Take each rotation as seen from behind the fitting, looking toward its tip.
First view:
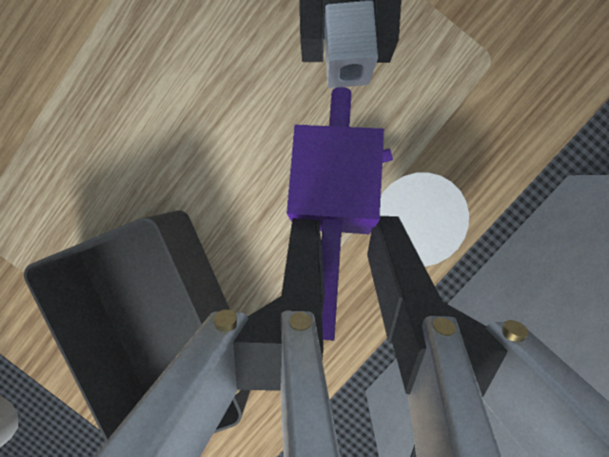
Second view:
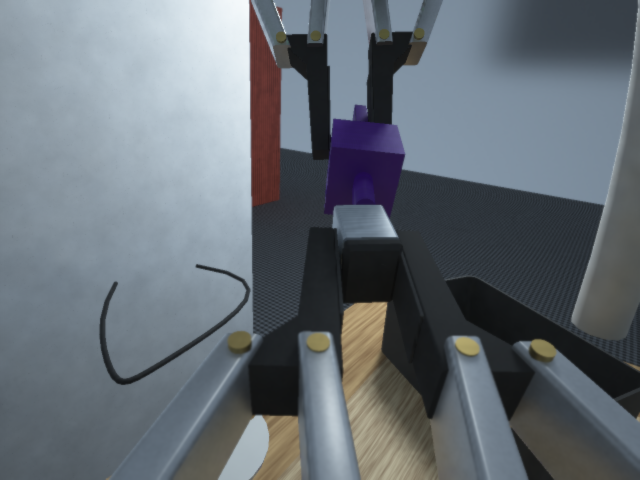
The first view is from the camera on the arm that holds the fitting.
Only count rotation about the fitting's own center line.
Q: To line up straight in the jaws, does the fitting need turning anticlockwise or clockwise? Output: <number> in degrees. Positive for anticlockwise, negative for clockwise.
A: -6.3
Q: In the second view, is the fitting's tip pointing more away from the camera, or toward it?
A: Toward
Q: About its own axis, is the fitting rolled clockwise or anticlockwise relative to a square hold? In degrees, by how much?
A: Anticlockwise, 6.3°
